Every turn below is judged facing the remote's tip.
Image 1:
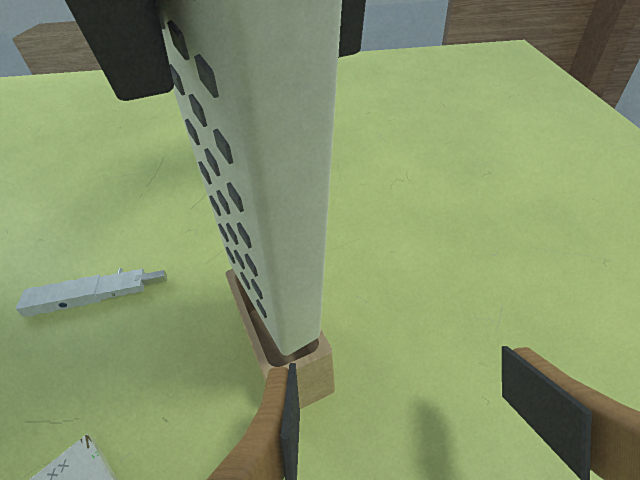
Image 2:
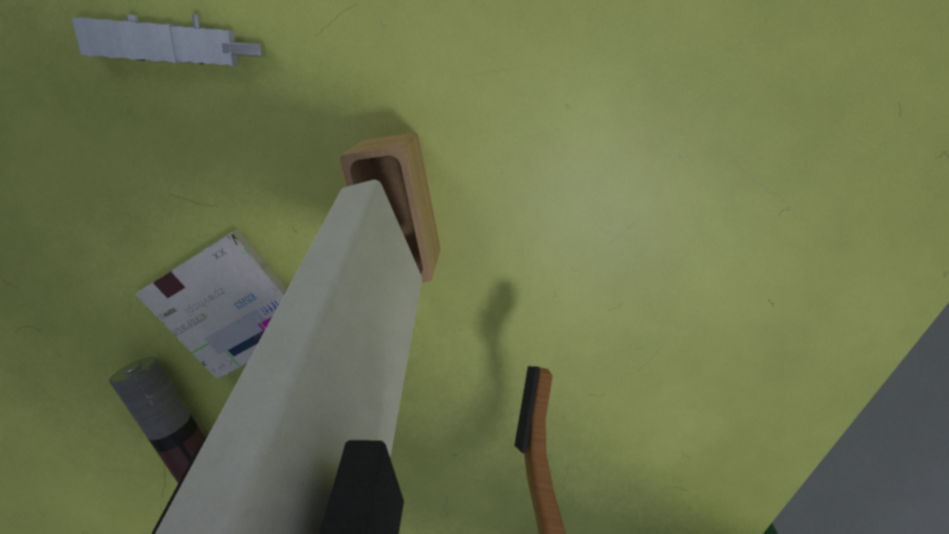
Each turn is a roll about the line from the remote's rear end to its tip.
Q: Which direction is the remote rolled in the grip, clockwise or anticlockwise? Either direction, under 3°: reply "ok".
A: clockwise
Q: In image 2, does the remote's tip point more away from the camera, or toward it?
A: away
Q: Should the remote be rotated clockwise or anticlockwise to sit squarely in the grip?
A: anticlockwise
